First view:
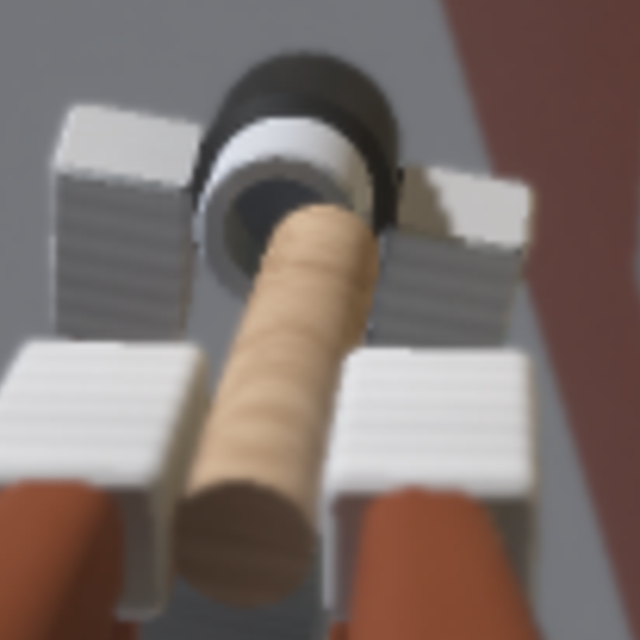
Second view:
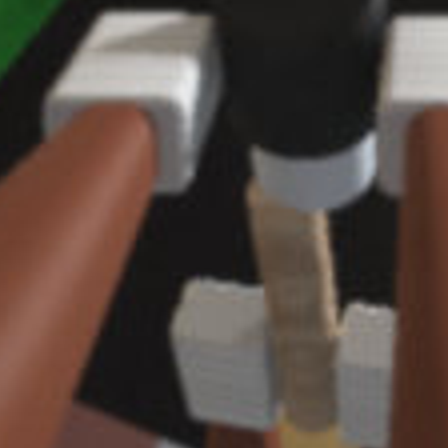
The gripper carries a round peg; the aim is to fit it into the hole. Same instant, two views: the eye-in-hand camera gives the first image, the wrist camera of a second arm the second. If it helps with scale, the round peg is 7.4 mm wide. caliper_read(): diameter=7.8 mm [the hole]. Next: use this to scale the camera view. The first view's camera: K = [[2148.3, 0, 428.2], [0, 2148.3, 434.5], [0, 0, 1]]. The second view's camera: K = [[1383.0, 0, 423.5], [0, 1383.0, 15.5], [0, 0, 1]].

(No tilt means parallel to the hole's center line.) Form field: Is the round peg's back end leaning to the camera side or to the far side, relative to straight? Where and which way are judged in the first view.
The back end leans 4° to the far side.
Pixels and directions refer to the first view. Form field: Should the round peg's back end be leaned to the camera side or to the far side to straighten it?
The back end should be leaned 4° to the camera side.
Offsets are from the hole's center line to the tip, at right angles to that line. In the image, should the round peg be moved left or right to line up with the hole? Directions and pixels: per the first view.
Left
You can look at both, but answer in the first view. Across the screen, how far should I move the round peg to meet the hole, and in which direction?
3.3 mm to the left
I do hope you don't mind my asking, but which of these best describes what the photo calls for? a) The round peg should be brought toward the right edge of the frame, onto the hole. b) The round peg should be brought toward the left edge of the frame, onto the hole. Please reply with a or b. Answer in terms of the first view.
b
